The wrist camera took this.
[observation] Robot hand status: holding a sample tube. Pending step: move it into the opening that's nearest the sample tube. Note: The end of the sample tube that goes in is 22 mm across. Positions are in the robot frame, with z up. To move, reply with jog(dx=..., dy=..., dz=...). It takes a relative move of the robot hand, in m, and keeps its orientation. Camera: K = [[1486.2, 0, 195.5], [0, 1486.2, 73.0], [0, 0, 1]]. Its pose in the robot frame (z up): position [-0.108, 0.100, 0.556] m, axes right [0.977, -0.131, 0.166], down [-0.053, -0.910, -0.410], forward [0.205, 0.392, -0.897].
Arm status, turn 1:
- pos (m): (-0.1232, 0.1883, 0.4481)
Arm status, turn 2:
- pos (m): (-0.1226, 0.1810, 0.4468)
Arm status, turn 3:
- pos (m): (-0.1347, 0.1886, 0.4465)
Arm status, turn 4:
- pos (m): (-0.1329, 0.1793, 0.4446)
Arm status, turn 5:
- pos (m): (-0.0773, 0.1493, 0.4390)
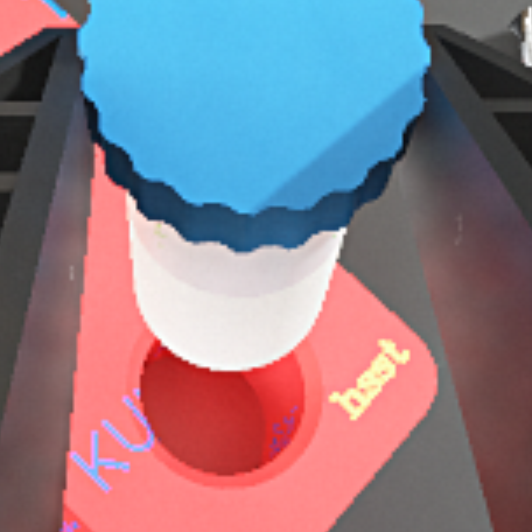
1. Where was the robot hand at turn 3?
(-0.1347, 0.1886, 0.4465)
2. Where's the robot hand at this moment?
(-0.0773, 0.1493, 0.4390)
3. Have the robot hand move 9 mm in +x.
jog(dx=0.0090, dy=0.0000, dz=0.0000)
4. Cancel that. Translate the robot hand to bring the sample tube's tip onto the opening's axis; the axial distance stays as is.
jog(dx=0.0042, dy=-0.0064, dz=0.0000)
